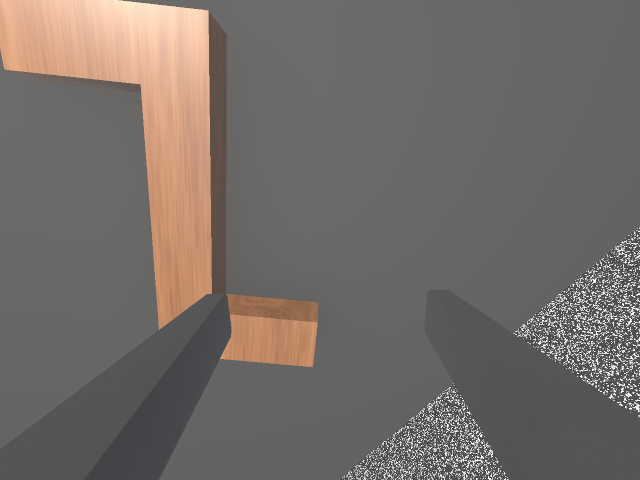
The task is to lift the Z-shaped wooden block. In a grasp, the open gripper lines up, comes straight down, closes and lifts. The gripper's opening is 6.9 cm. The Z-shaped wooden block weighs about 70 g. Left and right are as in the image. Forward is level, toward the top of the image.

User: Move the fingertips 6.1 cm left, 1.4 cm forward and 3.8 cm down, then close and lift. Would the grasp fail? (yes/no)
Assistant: no

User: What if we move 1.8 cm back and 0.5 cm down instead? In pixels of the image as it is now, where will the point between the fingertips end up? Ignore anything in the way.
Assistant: (326, 346)

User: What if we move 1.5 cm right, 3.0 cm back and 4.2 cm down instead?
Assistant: (353, 320)

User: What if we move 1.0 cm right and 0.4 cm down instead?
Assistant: (353, 305)

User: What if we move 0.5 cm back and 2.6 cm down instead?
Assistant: (326, 291)

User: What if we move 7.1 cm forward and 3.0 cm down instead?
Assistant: (327, 105)

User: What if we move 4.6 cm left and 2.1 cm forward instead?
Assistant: (187, 255)

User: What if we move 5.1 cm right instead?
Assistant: (471, 312)
